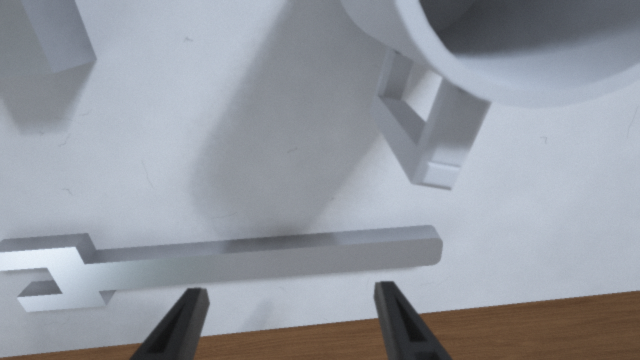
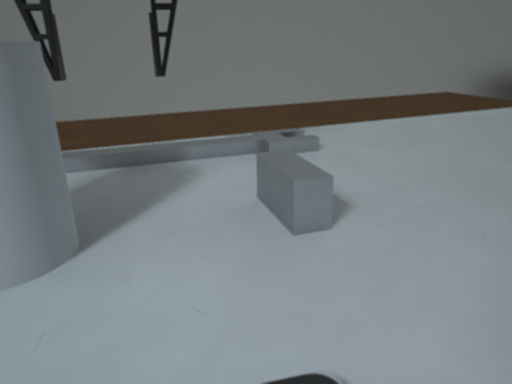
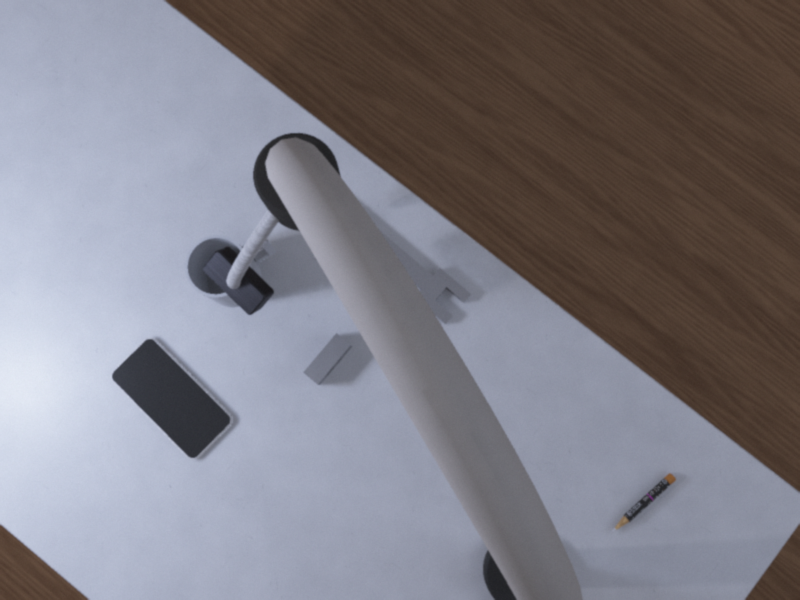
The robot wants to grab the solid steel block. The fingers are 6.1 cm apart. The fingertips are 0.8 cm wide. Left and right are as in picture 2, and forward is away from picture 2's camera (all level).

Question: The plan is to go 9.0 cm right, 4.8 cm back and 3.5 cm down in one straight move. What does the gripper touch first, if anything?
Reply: Nothing
